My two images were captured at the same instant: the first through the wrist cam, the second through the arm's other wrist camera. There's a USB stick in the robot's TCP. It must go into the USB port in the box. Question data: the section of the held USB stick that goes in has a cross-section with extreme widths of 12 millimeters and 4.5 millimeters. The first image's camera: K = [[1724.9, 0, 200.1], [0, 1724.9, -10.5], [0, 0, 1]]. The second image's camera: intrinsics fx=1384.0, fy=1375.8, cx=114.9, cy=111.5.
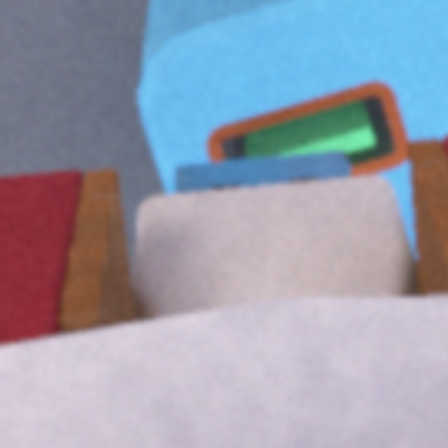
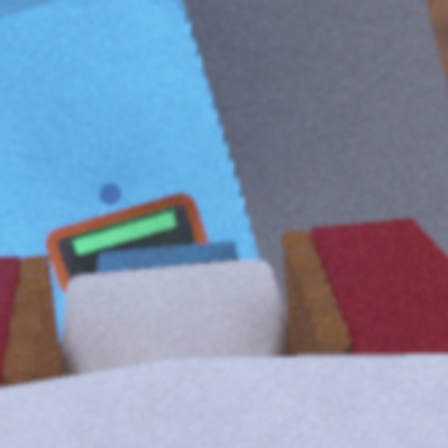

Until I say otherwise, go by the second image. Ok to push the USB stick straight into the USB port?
No. Twist the USB stick 12° anticlockwise, as seen from its tail end. Shift the USB stick 3.6 mm to the left. Then guide it straight in.
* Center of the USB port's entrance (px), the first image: (308, 146)
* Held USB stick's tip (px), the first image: (263, 186)
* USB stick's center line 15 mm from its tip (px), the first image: (273, 276)
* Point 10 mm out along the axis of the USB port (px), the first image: (317, 197)
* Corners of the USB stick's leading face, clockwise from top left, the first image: (175, 164), (345, 148), (350, 207), (182, 223)
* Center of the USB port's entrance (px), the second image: (127, 245)
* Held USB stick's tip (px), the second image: (168, 269)
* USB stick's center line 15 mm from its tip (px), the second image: (174, 339)
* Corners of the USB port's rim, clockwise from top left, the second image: (55, 239), (184, 201), (199, 250), (71, 287)
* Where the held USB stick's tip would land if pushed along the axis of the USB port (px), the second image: (166, 241)
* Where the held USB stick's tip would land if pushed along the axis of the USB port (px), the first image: (260, 151)
